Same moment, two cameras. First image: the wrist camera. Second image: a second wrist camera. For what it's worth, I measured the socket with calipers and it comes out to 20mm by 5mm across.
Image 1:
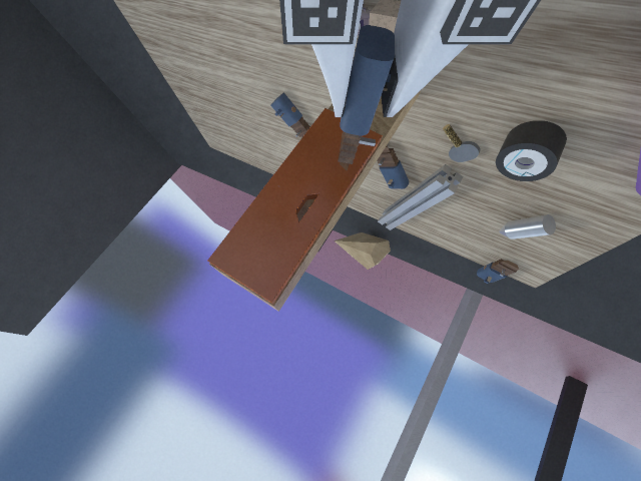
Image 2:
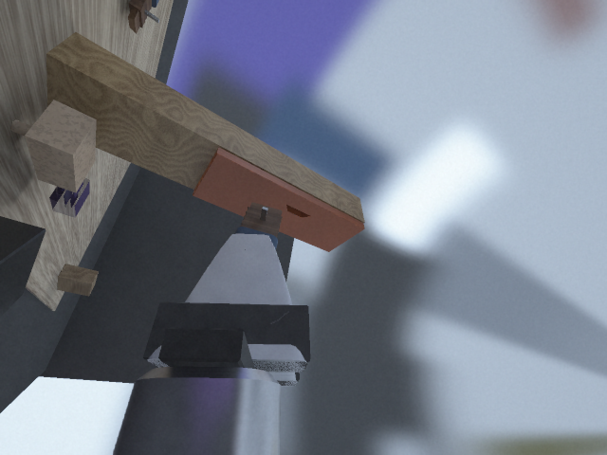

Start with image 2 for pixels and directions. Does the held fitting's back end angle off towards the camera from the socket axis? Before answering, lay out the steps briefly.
Tip at [266, 208]
10 mm back along its center line: [262, 220]
If it were straight, that would be at [265, 222]
The difference has a component of 1.1 px towards the camera
At about 1.14 px/mm, that's 1.1 / 1.14 = 1.0 mm
Its back end leans asin(1.0 / 10) = 6° that way, so its tip points away from the camera
So: yes
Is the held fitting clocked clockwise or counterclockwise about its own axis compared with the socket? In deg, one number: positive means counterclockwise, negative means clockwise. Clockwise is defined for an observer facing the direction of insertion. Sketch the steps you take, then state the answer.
Across its tip, its midline runs from [253, 204] to [280, 212]
Matched to the socket, that would run from [255, 201] to [278, 215]
So it's rolled about 23° counterclockwise
So: 23
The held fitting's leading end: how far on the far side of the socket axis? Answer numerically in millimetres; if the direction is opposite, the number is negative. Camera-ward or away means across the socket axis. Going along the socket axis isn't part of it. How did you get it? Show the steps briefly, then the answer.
Image 2: tip at [266, 208], socket at [296, 212]
Image 1: tip at [344, 157], socket at [305, 205]
Let g be the gap along the axis, d the offset away from image 2's camera, and s the offset to the right in image 2
s ≈ -18.5 mm
In image 2 it looks -2.4 mm out along the axis: 0.76 g + 0.65 d + 0.04 s = -2.4
In image 1 it looks 20.3 mm across the axis (right is positive): -1.0 d - 0.02 s = 20.3
Solving: g = 14.9 mm, d = -19.9 mm
So: -19.9
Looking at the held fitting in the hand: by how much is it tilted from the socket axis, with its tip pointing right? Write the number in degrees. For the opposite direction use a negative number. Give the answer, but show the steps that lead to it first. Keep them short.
Tip at [266, 208]
10 mm back along its center line: [262, 220]
If it were straight, that would be at [265, 222]
The difference has a component of 3.0 px left
At about 1.82 px/mm, that's 3.0 / 1.82 = 1.6 mm
Its back end leans asin(1.6 / 10) = 9° that way, so its tip points right
So: 9
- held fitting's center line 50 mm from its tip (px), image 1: [374, 49]
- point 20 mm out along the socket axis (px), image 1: [304, 185]
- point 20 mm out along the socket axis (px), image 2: [296, 236]
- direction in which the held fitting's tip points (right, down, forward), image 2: [0.16, -0.73, 0.67]
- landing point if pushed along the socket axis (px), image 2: [268, 190]
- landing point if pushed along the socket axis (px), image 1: [341, 174]
